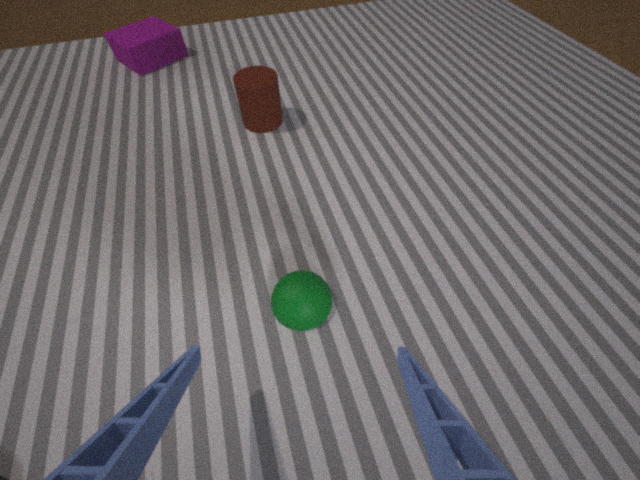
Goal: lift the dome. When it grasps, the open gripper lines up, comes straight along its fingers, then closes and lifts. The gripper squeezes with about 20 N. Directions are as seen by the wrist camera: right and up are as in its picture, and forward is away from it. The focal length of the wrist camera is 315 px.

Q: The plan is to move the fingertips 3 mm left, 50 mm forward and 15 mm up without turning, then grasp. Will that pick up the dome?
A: Yes
